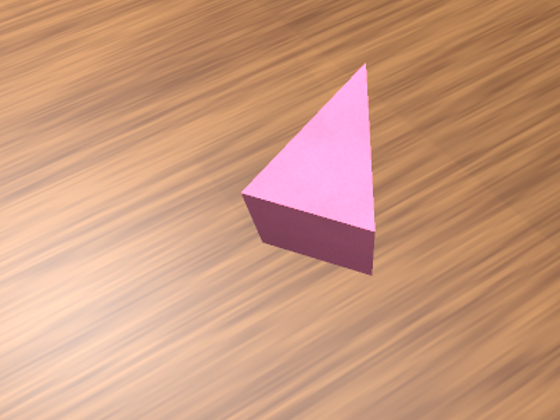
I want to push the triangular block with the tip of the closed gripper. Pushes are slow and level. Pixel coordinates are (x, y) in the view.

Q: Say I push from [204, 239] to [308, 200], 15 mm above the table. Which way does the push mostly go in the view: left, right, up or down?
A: right

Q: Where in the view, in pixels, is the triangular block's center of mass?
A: [331, 186]

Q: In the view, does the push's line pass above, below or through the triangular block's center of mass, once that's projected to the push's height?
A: Through it

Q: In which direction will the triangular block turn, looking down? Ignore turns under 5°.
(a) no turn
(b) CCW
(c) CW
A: a
